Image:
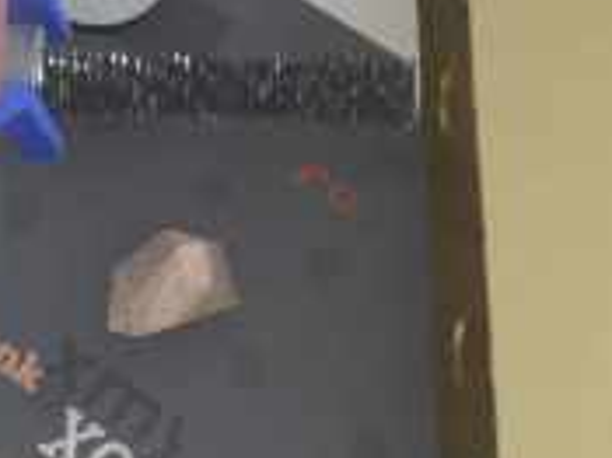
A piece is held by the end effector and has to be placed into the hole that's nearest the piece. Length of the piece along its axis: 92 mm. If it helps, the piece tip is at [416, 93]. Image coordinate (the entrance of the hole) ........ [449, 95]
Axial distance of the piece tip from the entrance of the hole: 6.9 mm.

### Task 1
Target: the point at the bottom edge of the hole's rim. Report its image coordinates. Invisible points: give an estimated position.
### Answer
[446, 133]
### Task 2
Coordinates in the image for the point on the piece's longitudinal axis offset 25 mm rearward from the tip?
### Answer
[297, 90]
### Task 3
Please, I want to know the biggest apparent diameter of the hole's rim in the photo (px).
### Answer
78
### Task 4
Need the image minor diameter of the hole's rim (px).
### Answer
20
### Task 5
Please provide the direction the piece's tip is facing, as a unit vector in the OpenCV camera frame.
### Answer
[0.99, 0.04, -0.13]
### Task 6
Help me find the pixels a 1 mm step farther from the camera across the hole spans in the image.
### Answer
1.2
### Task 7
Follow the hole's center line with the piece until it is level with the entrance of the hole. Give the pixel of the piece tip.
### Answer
[449, 95]
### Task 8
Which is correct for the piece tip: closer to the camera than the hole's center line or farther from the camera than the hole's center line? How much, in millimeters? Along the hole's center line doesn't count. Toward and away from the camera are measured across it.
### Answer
Can't tell exactly from this view: somewhere between 2 mm closer and 10 mm farther. A closer look or another angle would help.
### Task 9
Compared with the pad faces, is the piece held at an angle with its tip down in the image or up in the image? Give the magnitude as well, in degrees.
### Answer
2° down
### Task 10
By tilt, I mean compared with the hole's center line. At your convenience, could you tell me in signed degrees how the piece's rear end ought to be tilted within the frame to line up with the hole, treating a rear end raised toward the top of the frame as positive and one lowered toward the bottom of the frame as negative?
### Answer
+2°
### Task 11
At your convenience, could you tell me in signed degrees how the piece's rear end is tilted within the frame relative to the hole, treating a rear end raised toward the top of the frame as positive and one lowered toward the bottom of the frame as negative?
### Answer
-2°
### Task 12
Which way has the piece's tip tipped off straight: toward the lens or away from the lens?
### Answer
Toward the lens, by 7°.
